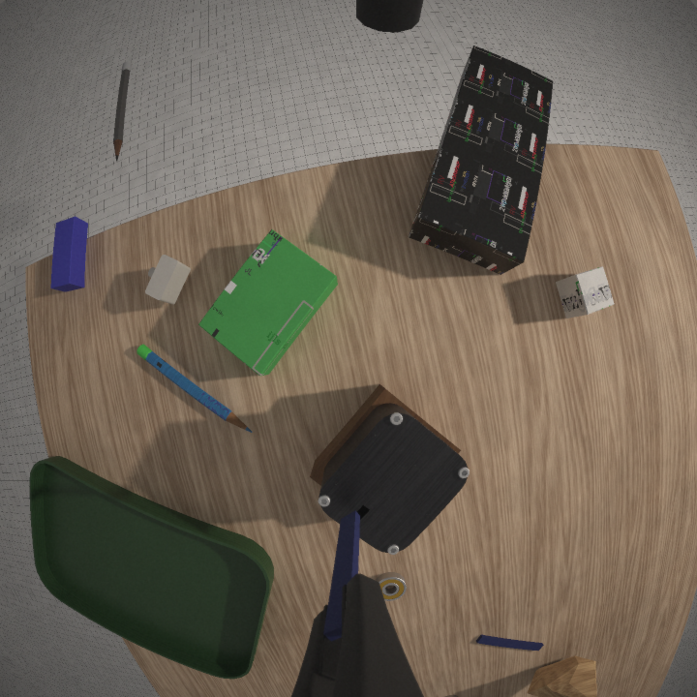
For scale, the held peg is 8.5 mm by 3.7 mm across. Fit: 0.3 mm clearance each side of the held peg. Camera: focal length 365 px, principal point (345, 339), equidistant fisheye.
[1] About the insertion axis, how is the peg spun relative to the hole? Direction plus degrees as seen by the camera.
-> CW 16°
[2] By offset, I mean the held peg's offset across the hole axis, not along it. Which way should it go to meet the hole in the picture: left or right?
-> Right
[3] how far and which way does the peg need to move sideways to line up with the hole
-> 5.0 mm right
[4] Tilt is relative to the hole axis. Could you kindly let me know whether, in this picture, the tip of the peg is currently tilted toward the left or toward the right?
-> The tip is tilted toward the right.
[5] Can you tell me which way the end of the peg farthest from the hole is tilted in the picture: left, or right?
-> Left
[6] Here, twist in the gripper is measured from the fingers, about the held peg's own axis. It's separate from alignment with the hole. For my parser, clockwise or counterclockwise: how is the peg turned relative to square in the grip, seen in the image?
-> clockwise
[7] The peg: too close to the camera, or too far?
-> Too close
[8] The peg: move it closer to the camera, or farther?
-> Farther
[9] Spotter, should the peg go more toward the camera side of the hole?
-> No
